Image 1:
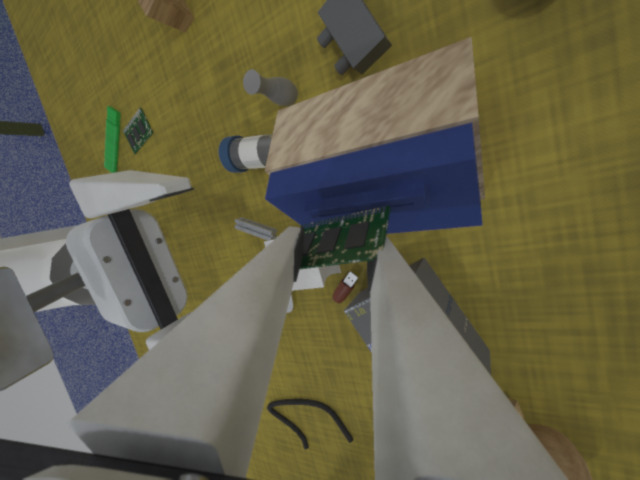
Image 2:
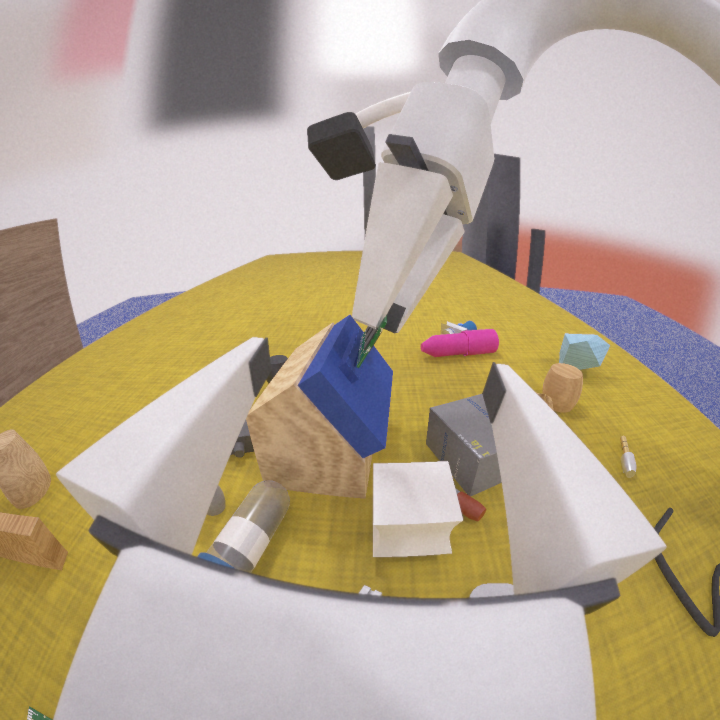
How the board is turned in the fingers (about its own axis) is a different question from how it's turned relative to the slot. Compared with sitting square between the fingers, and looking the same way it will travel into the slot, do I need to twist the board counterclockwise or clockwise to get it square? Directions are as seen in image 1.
clockwise

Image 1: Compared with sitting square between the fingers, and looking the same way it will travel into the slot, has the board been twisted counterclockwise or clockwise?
counterclockwise

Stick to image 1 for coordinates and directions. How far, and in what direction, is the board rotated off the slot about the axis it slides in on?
2.6 degrees counterclockwise

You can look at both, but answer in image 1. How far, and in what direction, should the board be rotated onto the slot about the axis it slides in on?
2.6 degrees clockwise

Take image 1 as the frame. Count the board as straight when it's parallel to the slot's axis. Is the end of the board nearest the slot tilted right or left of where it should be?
right

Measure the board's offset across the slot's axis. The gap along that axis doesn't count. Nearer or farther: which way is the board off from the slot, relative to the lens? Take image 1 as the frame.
Farther

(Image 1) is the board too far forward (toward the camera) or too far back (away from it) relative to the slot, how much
too far back, 2.5 mm

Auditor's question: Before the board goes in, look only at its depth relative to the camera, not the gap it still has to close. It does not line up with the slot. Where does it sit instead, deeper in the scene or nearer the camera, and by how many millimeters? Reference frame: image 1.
Deeper in the scene, 2.5 mm

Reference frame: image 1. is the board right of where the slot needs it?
no

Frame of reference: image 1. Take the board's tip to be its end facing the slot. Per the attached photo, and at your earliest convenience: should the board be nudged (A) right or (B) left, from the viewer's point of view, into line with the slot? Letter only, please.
A

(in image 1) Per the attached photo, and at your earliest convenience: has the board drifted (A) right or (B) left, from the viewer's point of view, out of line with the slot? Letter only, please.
B

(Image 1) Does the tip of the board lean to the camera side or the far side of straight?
It leans to the far side, by 23.8°.
